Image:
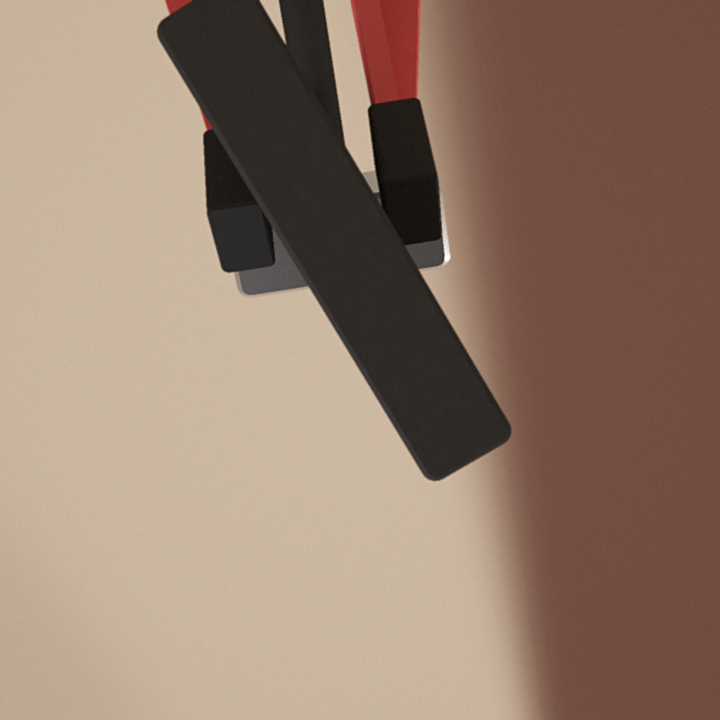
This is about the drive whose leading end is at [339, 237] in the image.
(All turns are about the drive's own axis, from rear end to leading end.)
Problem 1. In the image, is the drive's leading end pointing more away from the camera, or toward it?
toward
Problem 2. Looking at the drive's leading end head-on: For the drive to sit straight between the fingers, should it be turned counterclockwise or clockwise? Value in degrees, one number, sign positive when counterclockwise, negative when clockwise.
-22
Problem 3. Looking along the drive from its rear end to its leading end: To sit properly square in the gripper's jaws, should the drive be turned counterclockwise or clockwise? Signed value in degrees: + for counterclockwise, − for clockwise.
22
